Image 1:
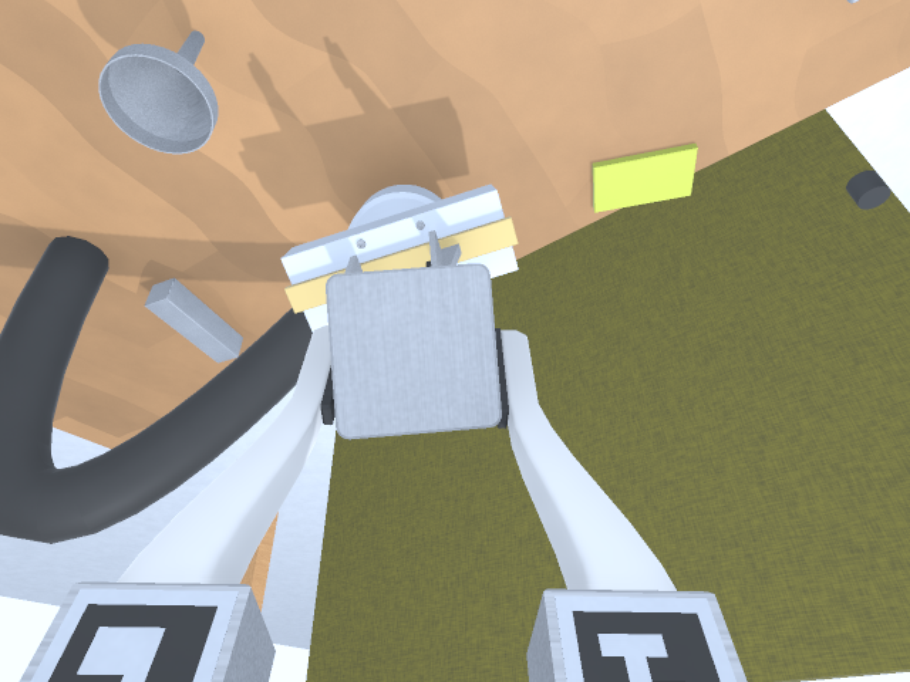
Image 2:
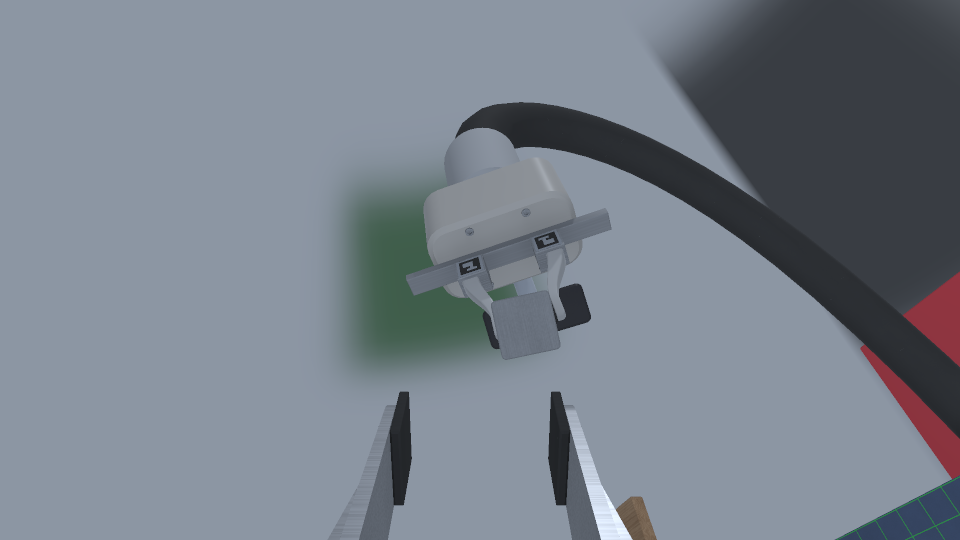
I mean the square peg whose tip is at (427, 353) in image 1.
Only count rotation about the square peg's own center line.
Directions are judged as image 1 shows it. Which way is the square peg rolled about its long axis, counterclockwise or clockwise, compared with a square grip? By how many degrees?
Counterclockwise, 6.0 deg

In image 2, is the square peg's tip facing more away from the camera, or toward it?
Toward
